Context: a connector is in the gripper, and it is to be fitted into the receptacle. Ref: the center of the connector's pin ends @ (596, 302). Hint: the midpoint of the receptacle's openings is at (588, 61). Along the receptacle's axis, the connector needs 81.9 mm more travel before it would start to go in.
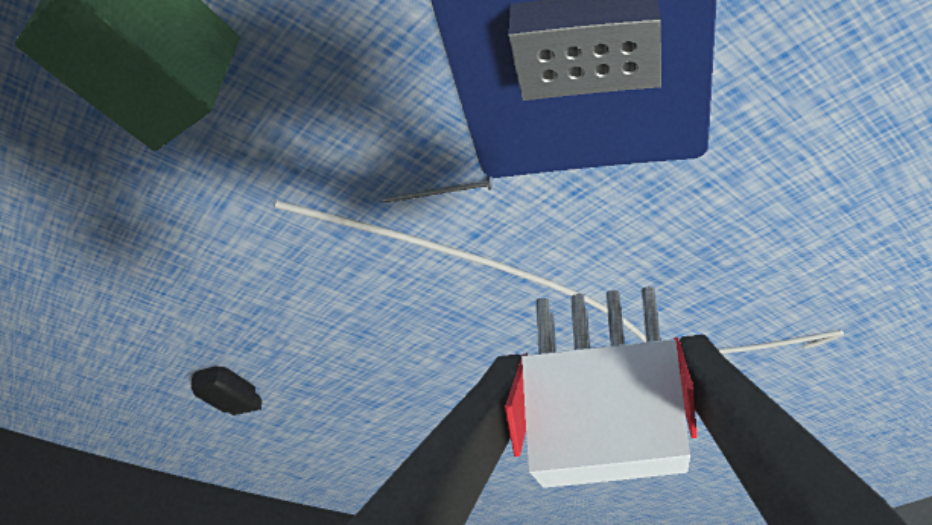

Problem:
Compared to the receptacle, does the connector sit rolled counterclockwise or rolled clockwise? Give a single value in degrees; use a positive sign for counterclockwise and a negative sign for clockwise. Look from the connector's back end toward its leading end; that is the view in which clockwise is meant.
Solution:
0
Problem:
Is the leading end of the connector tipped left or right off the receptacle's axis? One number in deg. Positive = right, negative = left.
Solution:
-1
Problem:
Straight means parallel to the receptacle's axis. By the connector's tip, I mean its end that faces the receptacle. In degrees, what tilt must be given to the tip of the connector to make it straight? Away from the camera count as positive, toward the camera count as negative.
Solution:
+6°
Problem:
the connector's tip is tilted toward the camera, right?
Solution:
yes
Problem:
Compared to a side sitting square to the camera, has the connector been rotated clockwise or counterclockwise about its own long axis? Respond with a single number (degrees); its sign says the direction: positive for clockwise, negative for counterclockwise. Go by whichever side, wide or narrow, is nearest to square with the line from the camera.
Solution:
-3
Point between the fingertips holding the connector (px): (602, 367)
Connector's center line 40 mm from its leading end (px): (612, 473)
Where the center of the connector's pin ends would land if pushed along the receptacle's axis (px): (583, 65)
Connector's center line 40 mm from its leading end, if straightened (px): (608, 468)
